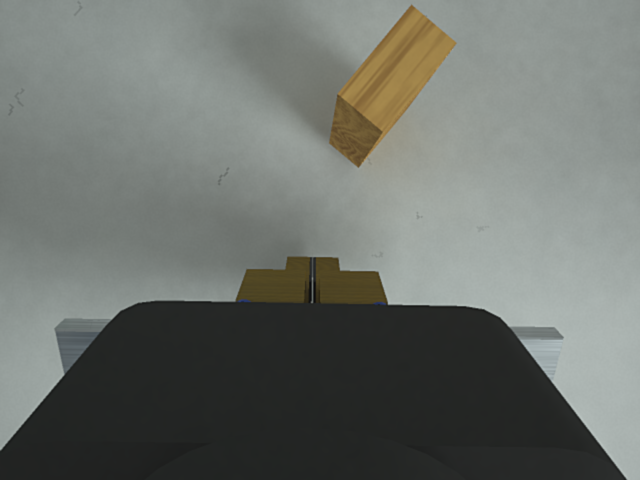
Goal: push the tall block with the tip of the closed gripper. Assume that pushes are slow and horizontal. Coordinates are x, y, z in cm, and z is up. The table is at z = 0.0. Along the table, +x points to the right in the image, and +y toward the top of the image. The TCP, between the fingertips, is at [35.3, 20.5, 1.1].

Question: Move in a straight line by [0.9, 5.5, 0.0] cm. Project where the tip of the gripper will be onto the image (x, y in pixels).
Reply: [337, 129]

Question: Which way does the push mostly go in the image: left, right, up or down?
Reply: up

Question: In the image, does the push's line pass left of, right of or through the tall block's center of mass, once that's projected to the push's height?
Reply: Left of it

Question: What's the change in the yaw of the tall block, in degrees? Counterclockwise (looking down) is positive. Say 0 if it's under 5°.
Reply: -20
